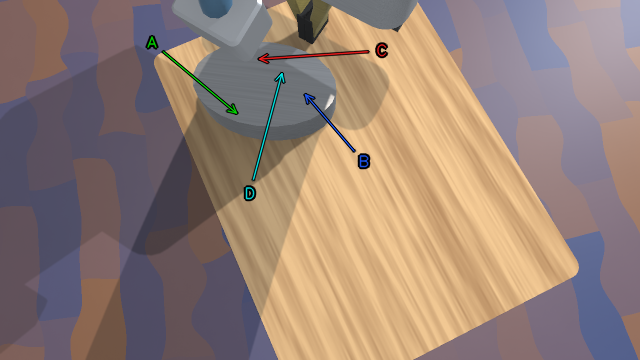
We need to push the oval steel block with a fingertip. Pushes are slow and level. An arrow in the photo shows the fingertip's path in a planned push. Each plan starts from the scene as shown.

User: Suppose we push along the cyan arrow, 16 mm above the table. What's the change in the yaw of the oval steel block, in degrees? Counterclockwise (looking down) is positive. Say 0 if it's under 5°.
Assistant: 25

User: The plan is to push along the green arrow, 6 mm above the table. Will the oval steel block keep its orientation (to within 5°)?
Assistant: No.
